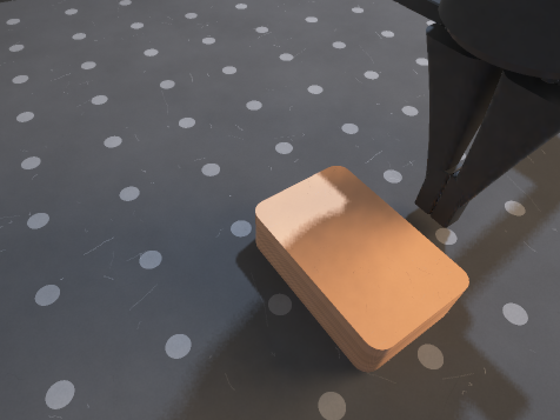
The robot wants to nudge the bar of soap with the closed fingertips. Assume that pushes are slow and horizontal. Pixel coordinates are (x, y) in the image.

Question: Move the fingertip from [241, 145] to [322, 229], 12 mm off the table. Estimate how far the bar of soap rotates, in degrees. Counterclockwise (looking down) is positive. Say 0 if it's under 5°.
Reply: 0
